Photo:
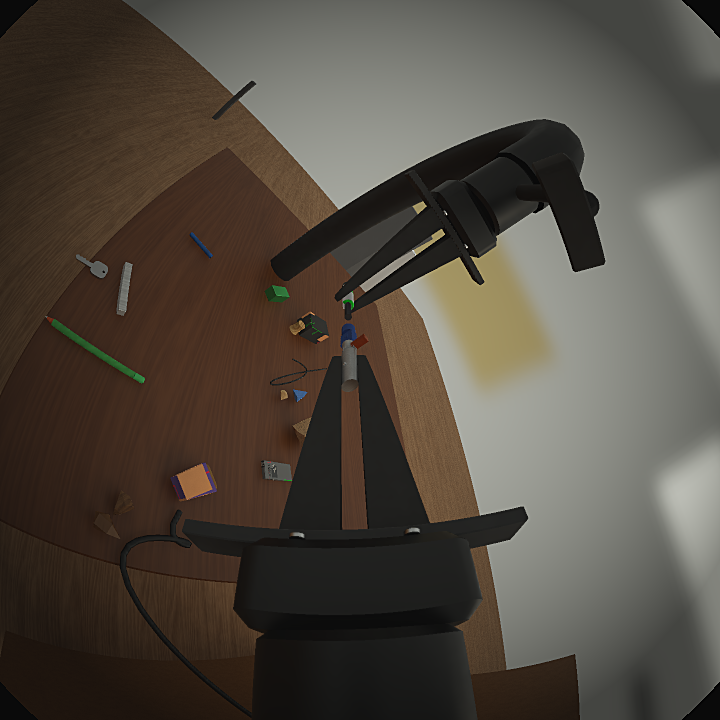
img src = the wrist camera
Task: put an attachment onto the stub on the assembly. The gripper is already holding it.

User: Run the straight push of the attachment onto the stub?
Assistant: Yes. It's lined up and straight, so push it straight on.
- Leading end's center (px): [348, 329]
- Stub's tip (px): [348, 317]
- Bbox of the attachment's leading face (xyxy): [341, 323, 355, 335]
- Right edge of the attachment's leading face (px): [355, 329]
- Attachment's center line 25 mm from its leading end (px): [348, 346]
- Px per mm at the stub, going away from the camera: 1.1
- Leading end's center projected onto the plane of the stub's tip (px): [348, 317]
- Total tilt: 0 degrees
